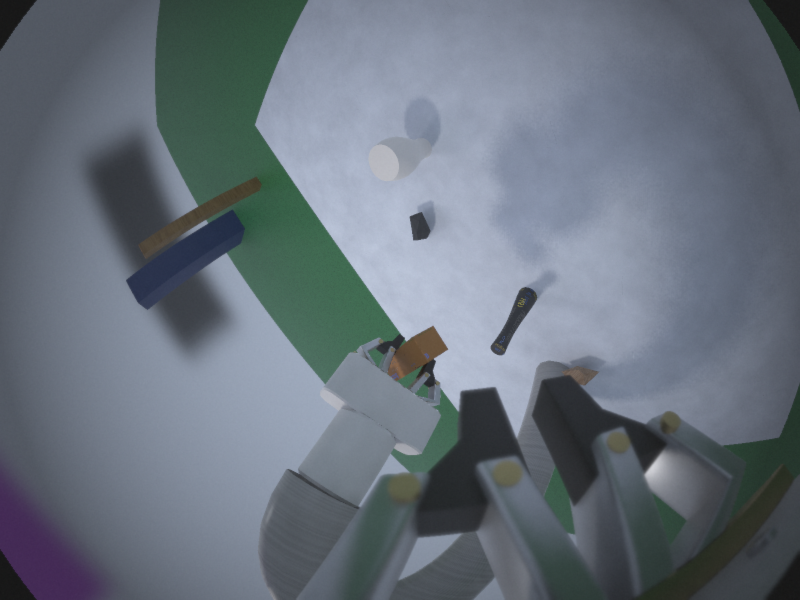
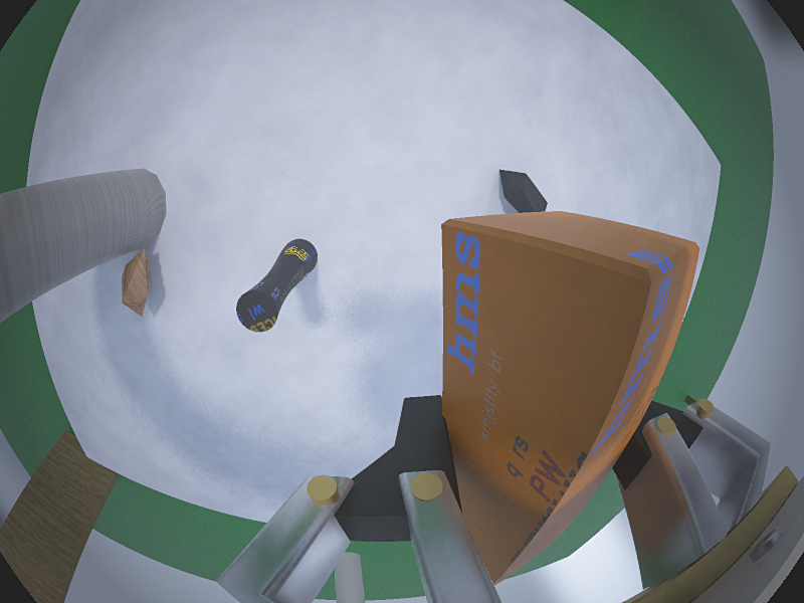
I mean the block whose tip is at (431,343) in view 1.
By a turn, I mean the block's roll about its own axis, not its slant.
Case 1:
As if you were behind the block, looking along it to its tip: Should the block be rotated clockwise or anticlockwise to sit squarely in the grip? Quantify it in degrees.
25° clockwise
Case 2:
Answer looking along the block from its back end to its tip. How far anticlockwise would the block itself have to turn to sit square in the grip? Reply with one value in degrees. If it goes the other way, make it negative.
-25
